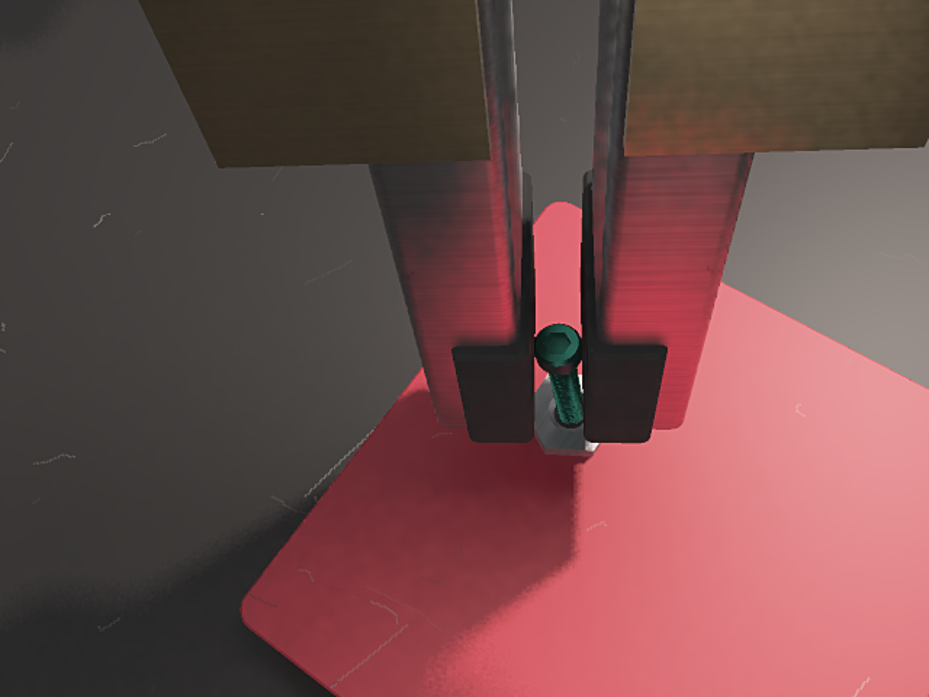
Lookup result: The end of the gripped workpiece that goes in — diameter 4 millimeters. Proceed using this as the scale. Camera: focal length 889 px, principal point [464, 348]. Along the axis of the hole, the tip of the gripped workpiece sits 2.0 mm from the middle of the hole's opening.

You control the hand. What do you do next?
Tilt the gripped workpiece's top 8° to the right, pivoting on its tip. Shift the gripped workpiece 1.1 mm away from the viewer. Then push it straight in.
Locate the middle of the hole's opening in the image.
[570, 411]
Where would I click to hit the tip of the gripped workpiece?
[571, 412]
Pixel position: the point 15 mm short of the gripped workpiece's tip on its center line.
[561, 365]
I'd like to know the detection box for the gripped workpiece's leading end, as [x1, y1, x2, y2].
[558, 400, 585, 425]
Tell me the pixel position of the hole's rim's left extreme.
[554, 408]
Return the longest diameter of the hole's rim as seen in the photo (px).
33
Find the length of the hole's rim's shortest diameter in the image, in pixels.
30
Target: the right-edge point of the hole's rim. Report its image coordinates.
[587, 413]
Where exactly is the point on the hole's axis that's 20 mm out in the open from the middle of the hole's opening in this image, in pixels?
[579, 351]
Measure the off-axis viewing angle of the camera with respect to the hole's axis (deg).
23
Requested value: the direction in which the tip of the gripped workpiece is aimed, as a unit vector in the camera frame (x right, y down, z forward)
[0.19, 0.47, 0.86]
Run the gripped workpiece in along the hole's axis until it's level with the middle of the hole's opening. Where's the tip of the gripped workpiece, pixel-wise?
[570, 417]
